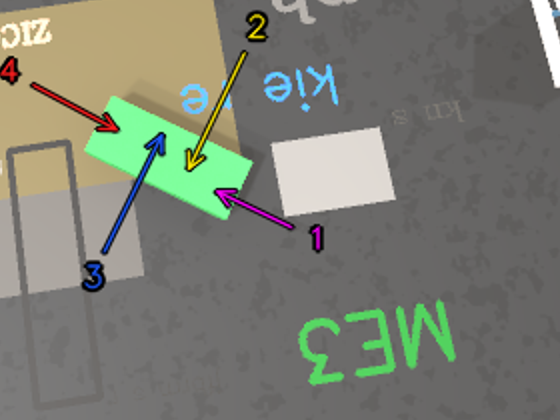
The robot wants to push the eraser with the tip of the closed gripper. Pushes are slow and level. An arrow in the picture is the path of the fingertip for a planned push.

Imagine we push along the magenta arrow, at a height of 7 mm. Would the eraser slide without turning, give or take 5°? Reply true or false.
true
